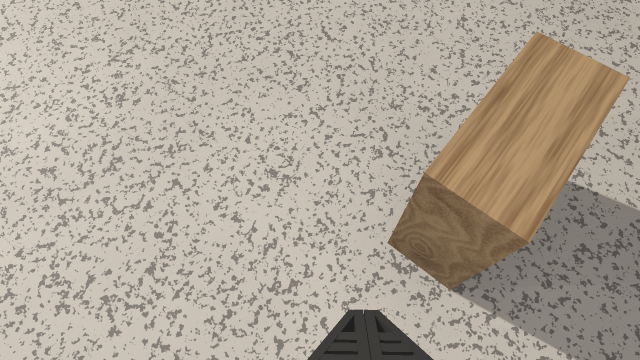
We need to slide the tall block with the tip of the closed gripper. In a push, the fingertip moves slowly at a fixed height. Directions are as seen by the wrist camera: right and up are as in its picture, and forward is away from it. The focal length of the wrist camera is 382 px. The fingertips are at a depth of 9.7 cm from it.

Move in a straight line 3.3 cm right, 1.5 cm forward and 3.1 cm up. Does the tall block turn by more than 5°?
No.

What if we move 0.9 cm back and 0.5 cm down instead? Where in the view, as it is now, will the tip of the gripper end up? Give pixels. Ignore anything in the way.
[367, 358]

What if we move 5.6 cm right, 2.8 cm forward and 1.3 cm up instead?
[525, 250]

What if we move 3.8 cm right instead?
[512, 320]

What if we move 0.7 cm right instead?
[389, 320]

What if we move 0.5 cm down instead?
[362, 340]
